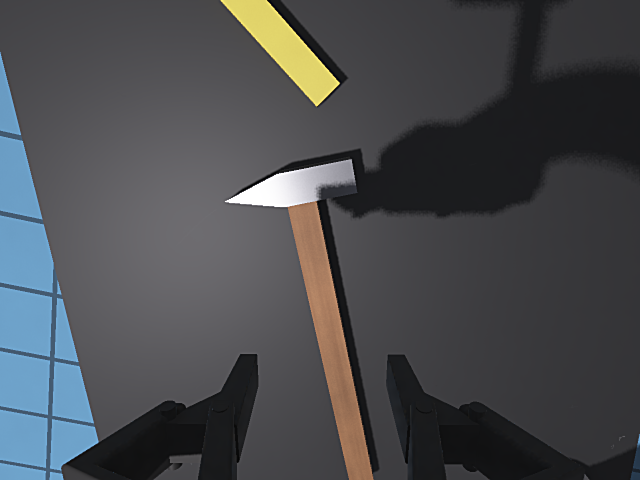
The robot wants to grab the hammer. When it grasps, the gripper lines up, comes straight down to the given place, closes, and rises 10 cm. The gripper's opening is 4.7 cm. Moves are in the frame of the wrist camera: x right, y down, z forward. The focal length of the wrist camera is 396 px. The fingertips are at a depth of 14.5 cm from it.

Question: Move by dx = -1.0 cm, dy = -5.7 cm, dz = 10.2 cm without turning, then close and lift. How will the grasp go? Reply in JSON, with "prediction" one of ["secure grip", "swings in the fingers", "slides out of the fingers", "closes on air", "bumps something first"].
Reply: {"prediction": "closes on air"}

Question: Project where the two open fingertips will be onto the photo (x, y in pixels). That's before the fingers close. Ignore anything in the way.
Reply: [268, 224] and [343, 224]

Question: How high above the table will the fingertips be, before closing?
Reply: 2.4 cm
